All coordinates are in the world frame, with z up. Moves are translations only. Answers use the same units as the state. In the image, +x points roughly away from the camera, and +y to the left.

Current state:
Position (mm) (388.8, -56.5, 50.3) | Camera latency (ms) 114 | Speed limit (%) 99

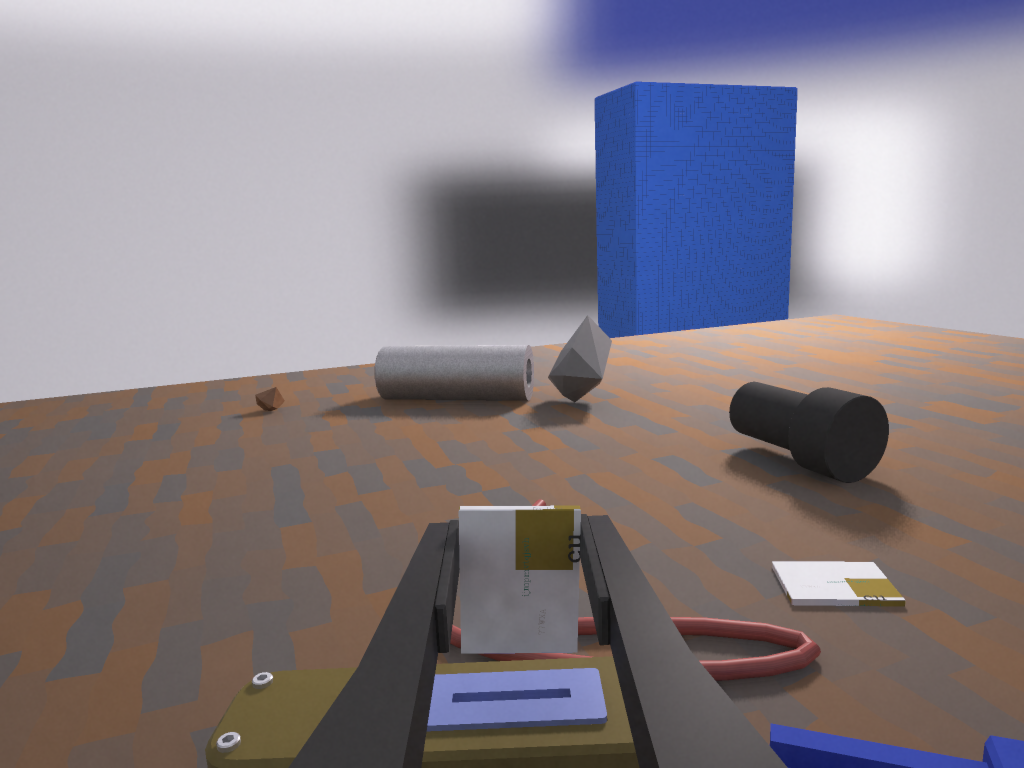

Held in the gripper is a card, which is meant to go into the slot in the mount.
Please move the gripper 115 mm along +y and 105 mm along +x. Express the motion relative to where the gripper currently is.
(105.0, 115.0, 0.0)
